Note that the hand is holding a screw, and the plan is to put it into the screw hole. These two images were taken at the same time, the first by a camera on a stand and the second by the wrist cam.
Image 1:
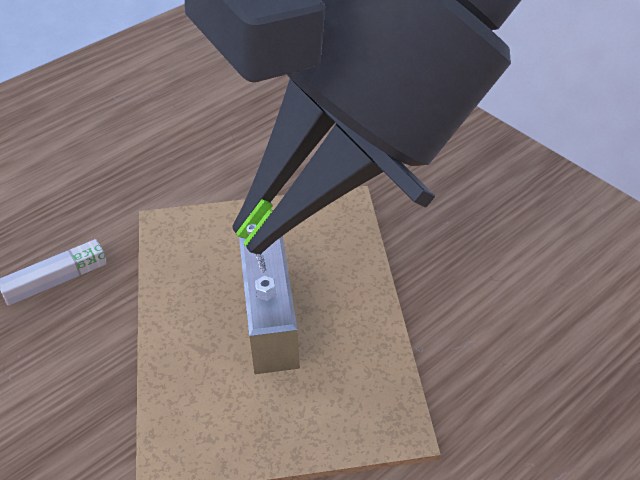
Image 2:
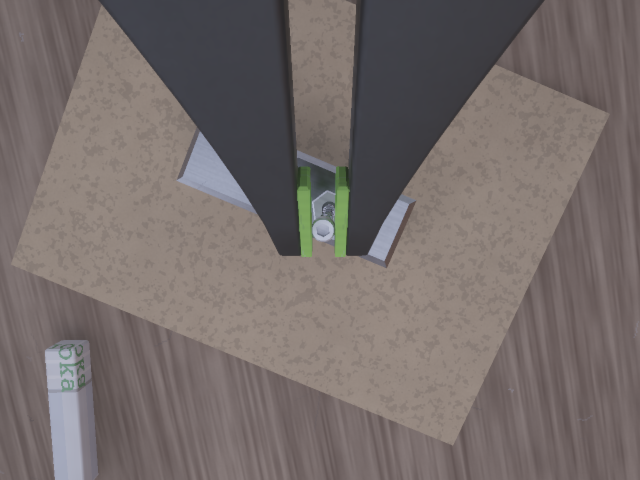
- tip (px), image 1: (263, 270)
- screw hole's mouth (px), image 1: (265, 283)
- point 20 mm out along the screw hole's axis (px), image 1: (262, 252)
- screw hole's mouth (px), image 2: (329, 209)
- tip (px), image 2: (329, 210)
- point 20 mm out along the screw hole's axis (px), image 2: (329, 211)
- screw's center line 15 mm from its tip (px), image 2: (326, 219)
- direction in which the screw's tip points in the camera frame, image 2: [0.07, -0.20, 0.98]
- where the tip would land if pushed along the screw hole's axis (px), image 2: (329, 209)
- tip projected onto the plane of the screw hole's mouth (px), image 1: (265, 283)

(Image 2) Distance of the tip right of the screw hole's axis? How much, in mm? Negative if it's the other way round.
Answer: 0.0

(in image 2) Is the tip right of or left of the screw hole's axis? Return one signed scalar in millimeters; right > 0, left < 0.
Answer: 0.0

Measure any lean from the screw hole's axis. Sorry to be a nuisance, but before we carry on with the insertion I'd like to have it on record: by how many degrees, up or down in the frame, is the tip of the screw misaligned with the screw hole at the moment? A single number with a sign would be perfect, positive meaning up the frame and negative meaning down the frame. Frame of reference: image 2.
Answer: +6°

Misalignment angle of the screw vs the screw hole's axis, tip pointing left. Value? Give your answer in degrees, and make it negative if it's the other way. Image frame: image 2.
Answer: -3

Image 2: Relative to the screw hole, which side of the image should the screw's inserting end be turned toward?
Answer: Left
